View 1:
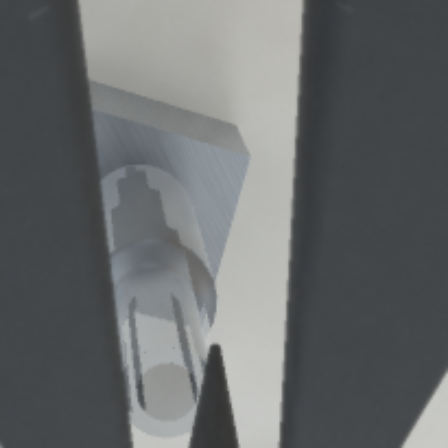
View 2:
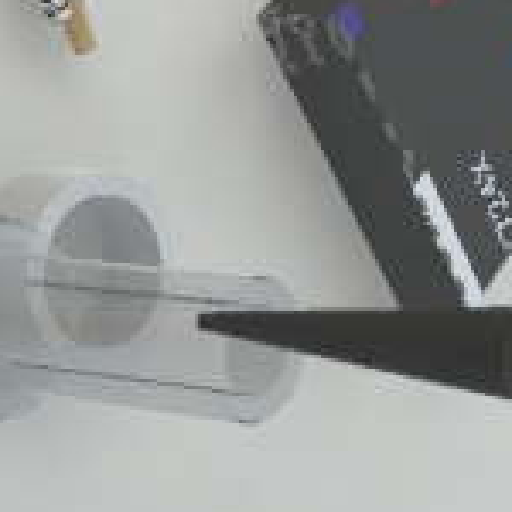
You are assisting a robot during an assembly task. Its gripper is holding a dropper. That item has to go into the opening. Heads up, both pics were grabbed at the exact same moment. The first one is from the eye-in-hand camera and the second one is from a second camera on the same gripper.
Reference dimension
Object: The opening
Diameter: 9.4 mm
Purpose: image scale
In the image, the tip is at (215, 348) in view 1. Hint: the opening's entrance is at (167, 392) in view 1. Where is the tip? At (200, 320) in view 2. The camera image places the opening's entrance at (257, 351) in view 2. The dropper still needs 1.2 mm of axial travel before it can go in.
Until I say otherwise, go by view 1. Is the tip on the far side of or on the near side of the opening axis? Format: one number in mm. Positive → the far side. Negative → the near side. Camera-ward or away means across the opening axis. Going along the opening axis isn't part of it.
-5.9
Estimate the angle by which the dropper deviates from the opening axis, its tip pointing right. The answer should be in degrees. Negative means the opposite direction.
+8
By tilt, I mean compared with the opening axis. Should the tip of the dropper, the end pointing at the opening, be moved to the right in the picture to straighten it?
No
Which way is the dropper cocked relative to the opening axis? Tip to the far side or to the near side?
near side
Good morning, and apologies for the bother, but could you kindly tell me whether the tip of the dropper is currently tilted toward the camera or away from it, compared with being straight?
Toward
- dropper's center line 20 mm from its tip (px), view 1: (214, 430)
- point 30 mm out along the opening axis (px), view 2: (503, 380)
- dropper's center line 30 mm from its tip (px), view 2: (489, 350)
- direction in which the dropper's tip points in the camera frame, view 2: [-0.95, -0.09, 0.29]
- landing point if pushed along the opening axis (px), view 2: (191, 319)
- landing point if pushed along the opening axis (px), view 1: (214, 345)
